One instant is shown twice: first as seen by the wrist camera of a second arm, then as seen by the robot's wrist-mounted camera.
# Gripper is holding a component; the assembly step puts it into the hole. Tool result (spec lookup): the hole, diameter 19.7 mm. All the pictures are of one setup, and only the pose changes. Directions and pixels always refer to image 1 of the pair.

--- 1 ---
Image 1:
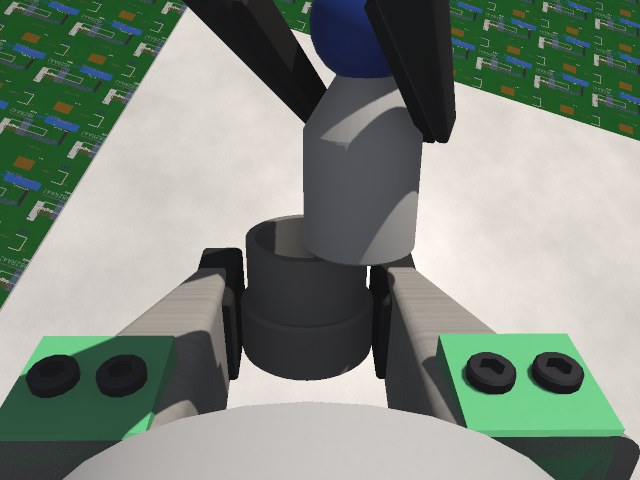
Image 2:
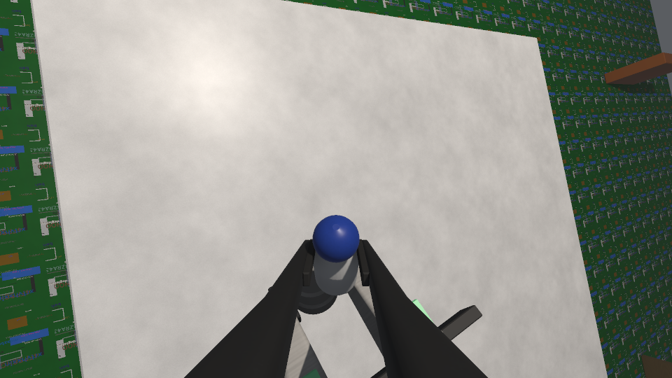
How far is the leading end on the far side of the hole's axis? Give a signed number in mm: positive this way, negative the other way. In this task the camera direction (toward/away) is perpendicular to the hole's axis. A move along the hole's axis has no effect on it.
-7
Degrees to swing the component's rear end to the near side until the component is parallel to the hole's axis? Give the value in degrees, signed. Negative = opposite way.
0
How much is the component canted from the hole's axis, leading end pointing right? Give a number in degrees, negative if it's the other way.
0
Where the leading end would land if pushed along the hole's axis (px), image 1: (358, 252)

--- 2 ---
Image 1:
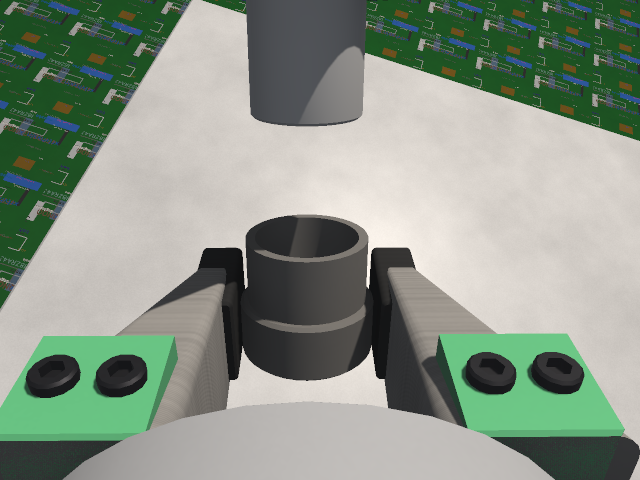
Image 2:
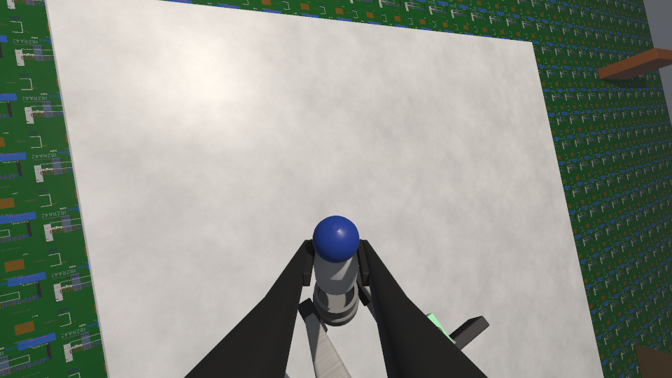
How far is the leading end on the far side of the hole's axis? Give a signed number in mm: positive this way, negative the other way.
0
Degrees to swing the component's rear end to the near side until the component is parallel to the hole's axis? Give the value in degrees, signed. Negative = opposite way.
0
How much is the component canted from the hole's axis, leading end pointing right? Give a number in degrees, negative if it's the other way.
0
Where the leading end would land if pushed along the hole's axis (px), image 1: (306, 236)

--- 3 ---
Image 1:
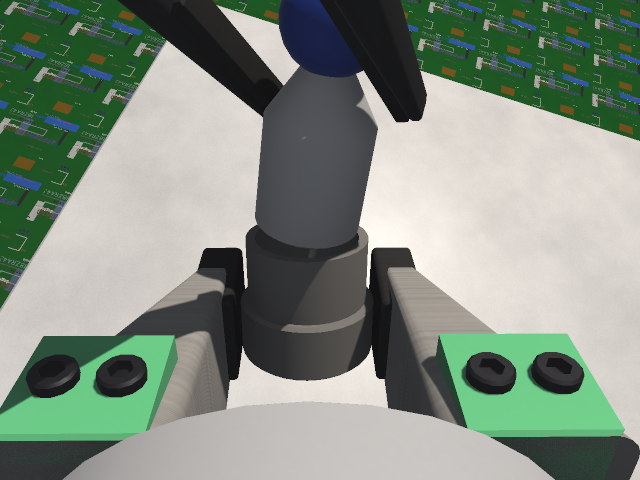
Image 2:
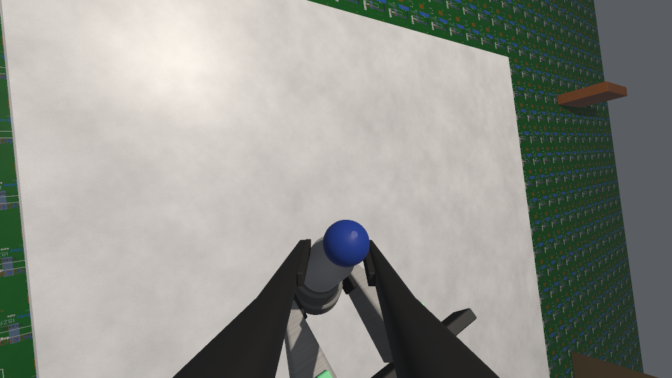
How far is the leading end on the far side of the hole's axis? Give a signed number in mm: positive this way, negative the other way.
0
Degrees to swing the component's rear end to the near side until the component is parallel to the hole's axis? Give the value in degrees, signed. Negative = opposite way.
-9
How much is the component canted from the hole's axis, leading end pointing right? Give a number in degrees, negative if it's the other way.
-7
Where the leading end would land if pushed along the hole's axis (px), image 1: (306, 236)

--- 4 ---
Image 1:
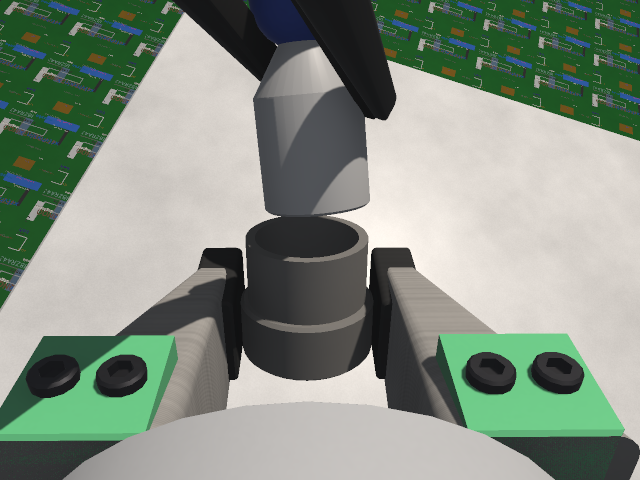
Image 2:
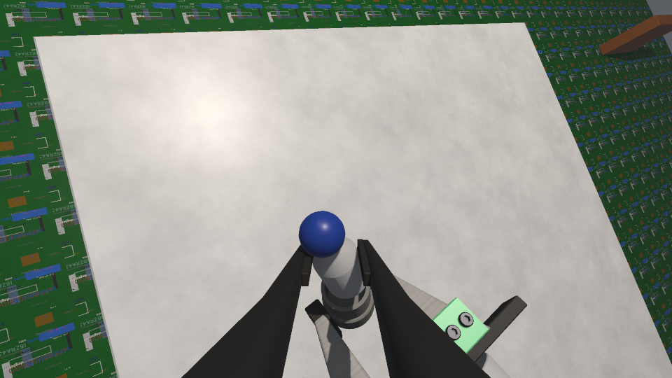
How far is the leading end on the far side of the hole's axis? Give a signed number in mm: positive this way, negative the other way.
0
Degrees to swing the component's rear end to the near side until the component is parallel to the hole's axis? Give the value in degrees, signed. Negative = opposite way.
9
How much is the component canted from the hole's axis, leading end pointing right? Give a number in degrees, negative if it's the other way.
5
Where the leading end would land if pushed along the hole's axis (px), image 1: (317, 236)
